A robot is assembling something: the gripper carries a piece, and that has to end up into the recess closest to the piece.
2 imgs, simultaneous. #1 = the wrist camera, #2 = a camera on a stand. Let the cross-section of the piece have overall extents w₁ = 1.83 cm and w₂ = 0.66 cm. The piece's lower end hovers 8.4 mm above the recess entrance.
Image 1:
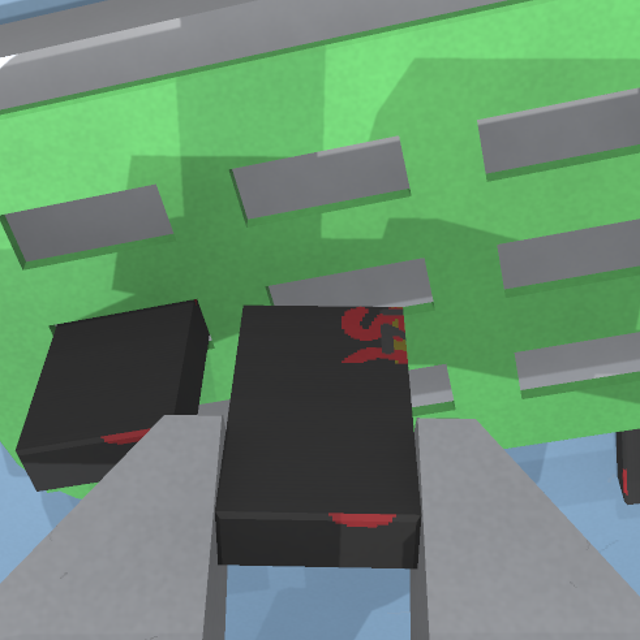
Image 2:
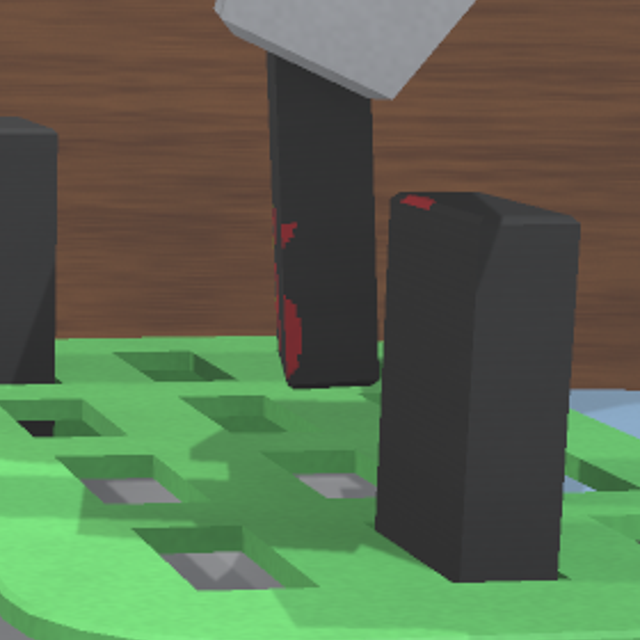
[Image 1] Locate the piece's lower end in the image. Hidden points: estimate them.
(322, 328)
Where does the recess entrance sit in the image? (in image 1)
(350, 298)
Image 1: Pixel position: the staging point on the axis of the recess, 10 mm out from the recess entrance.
(351, 348)
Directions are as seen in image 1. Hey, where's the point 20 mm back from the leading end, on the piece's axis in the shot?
(320, 434)
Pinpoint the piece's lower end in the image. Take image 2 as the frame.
(326, 369)
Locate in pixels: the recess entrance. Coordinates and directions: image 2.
(342, 473)
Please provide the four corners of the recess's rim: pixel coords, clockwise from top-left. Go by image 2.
(258, 451), (355, 449), (432, 495), (327, 498)
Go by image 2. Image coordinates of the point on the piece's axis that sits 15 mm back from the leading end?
(319, 165)
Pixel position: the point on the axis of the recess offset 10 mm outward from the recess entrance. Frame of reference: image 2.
(347, 342)
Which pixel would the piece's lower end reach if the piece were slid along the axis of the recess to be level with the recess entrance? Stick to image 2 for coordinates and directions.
(321, 480)
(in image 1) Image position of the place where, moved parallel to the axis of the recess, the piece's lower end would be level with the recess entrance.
(323, 286)
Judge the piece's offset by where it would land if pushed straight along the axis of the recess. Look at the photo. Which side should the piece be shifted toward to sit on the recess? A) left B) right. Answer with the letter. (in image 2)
B
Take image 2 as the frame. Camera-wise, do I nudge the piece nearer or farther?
farther
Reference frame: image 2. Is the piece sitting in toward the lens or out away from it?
in
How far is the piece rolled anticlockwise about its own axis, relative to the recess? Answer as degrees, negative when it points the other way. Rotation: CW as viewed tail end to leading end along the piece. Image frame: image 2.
-13.0
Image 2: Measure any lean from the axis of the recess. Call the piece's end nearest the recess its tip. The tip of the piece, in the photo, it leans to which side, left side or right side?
right
